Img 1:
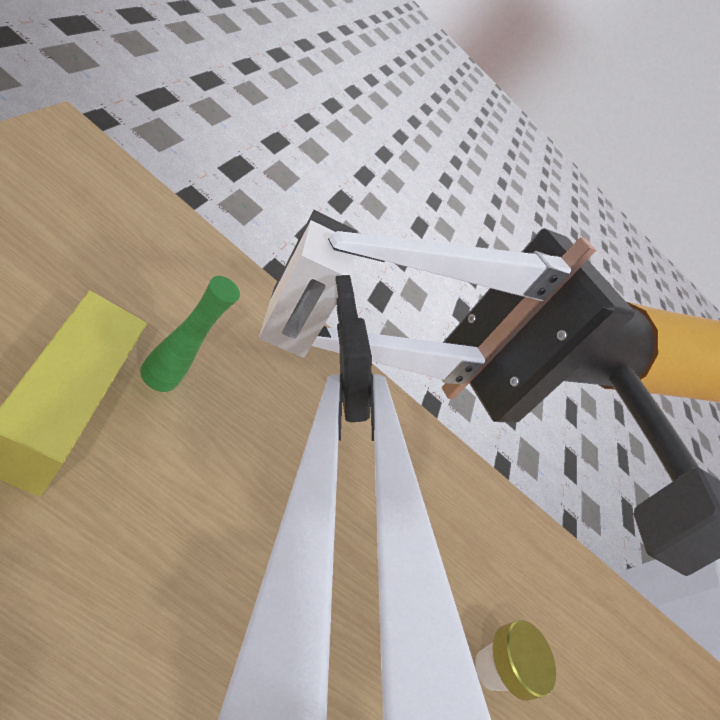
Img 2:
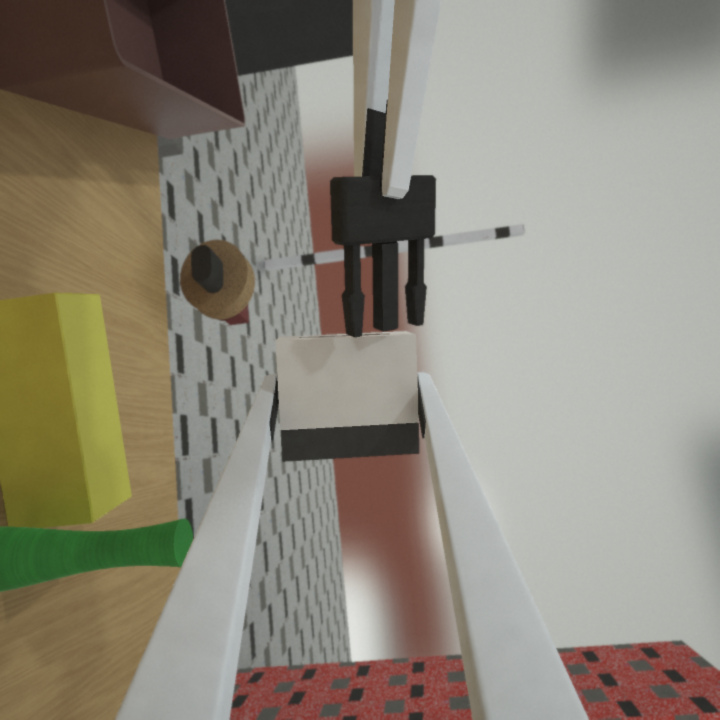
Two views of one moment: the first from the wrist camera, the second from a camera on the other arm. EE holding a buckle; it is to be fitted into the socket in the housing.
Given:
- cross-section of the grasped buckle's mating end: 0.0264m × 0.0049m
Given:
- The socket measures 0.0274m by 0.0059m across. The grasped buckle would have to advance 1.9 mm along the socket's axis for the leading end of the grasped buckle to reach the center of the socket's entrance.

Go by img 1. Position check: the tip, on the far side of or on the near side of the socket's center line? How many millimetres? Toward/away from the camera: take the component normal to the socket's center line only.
8 mm to the near side
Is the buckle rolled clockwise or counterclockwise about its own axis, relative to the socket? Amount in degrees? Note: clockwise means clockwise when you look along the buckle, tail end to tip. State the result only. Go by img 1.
27.1 deg counterclockwise
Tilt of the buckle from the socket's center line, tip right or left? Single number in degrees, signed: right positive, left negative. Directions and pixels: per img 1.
-11.0
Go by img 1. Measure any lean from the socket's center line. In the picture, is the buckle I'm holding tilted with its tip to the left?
Yes
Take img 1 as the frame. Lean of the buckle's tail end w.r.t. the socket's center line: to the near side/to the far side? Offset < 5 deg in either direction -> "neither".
neither
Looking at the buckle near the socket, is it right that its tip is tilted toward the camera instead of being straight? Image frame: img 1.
Yes
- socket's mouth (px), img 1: (303, 310)
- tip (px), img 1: (343, 302)
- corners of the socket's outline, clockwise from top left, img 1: (311, 278), (326, 285), (295, 339), (280, 333)
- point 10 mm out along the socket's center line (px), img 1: (299, 326)
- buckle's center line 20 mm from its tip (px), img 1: (349, 342)
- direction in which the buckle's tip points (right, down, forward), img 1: [-0.12, -0.70, 0.71]
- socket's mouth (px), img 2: (344, 335)
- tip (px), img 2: (385, 329)
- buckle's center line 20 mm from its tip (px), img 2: (385, 258)
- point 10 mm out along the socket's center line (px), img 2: (343, 302)
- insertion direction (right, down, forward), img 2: [0.04, 0.99, 0.10]
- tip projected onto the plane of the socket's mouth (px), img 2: (385, 336)
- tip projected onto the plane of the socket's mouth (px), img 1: (343, 299)
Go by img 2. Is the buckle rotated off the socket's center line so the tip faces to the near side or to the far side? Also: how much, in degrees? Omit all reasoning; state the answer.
11.4 deg to the far side
